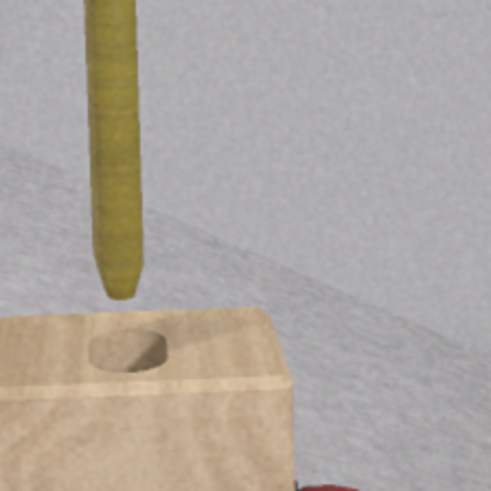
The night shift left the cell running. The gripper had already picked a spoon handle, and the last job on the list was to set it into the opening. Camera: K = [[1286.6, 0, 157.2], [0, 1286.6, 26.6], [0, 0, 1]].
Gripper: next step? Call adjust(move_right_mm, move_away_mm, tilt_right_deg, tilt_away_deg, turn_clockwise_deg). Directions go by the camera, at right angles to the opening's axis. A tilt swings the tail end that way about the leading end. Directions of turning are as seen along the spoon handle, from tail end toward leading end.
adjust(0.8, -0.8, 0, 0, 10)
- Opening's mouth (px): [128, 349]
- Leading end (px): [119, 292]
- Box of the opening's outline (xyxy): [88, 328, 168, 372]
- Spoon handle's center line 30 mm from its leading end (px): [110, 29]
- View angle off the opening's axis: 69 degrees
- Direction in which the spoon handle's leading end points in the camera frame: [0.03, 0.99, 0.12]
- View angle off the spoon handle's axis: 71 degrees
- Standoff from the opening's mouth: 7 mm
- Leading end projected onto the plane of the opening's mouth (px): [121, 347]
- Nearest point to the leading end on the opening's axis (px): [126, 294]
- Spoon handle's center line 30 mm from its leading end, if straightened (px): [110, 29]
